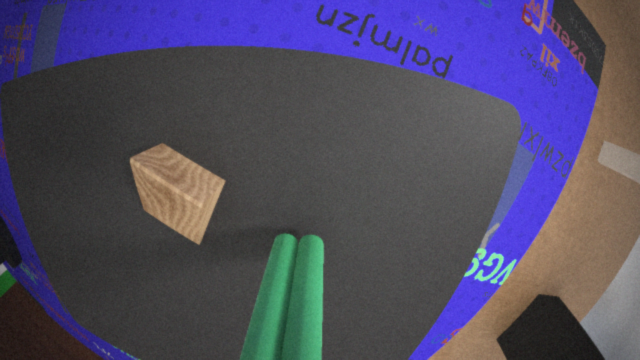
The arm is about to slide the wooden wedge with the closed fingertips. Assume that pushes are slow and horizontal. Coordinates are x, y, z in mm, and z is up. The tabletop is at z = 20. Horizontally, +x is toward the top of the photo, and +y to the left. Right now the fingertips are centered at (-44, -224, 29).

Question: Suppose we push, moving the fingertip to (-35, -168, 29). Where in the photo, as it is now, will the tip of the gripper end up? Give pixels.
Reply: (185, 224)

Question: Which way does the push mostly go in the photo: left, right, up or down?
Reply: left

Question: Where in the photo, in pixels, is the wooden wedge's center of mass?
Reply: (175, 194)

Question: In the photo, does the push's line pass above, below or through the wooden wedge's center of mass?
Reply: Below it

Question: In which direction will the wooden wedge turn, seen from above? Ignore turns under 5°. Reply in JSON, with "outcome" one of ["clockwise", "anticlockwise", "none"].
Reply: {"outcome": "clockwise"}

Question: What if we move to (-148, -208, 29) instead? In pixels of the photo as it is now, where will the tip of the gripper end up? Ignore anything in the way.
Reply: (283, 355)
